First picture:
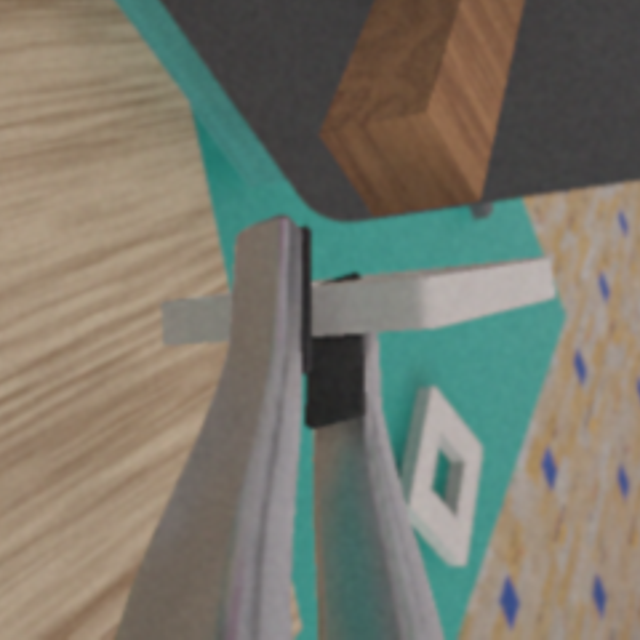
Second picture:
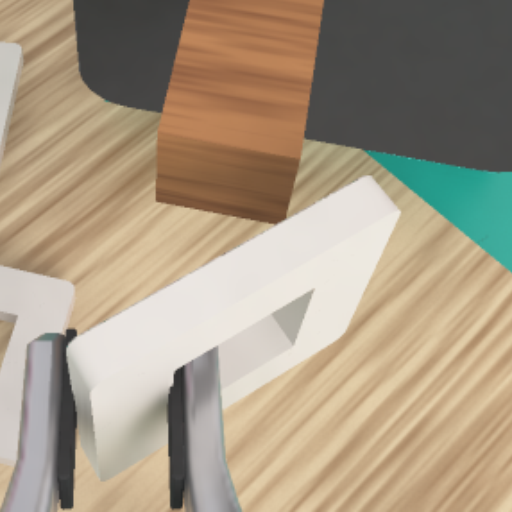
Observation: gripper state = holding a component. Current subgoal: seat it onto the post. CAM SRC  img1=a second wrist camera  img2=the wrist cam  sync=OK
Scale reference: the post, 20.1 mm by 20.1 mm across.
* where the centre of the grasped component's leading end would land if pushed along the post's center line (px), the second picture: [238, 191]

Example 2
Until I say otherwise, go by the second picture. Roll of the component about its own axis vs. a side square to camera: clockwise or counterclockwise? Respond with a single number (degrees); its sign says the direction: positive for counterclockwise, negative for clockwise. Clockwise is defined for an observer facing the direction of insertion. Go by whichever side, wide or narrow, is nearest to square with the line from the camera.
-15

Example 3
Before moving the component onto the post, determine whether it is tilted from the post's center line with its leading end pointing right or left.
left
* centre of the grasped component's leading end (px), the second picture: [214, 320]
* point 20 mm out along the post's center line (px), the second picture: [199, 307]
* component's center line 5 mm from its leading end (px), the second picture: [234, 351]
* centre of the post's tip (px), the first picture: [398, 167]
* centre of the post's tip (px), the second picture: [223, 181]
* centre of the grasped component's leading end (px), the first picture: [362, 278]
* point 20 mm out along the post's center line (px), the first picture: [368, 263]

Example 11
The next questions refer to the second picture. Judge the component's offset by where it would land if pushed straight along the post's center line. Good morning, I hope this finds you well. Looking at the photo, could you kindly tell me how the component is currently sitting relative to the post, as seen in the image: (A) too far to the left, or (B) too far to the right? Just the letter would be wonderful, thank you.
B

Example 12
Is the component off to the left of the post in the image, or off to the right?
It's off to the right.

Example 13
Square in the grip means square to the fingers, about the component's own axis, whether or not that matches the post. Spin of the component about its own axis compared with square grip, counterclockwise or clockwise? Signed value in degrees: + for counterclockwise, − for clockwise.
0
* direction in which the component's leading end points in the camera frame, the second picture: [-0.51, -0.71, 0.49]
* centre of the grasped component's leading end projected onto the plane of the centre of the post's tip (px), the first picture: [394, 179]

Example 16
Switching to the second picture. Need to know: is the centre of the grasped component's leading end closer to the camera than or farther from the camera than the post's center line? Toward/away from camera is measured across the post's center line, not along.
farther

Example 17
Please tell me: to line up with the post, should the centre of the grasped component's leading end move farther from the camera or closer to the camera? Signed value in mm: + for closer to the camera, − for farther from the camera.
2.0

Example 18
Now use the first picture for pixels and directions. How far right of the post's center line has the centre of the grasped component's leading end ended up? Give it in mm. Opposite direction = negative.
-0.2

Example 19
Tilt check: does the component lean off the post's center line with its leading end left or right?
left

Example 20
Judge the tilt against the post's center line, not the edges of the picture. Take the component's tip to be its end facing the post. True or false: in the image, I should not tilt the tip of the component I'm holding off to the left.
True
